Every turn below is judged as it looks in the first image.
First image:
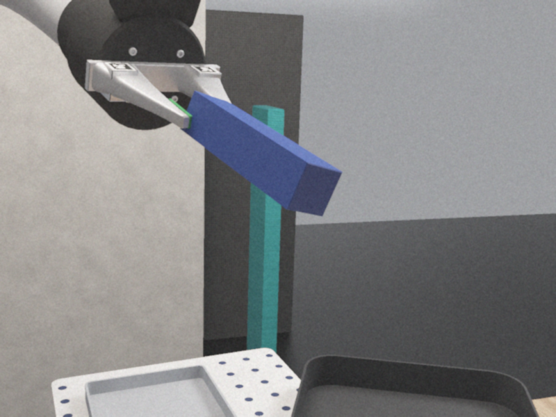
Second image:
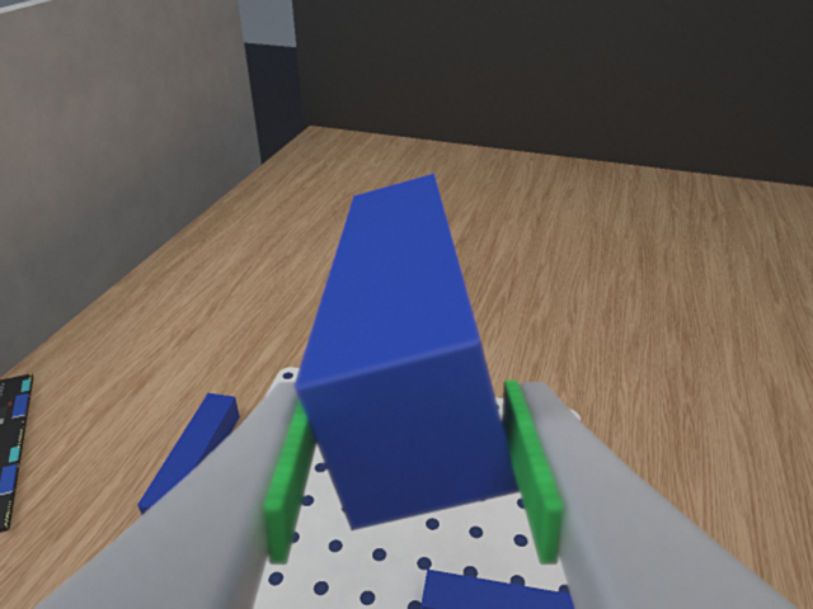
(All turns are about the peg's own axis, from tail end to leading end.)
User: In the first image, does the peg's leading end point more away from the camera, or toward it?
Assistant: Toward
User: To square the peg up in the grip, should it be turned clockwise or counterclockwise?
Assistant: Counterclockwise
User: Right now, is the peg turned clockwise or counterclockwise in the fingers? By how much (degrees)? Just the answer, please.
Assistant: Clockwise, 16°
